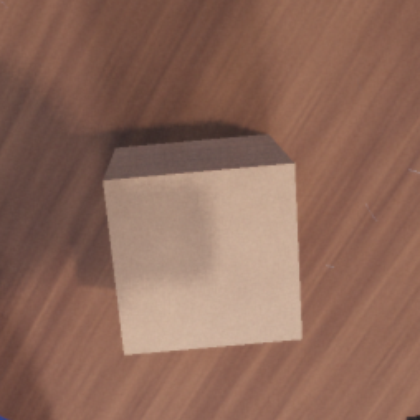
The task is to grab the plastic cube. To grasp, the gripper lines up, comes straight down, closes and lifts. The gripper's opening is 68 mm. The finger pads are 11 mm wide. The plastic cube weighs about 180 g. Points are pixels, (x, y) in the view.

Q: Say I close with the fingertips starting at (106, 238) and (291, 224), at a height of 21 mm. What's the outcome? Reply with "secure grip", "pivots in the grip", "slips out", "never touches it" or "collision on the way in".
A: secure grip
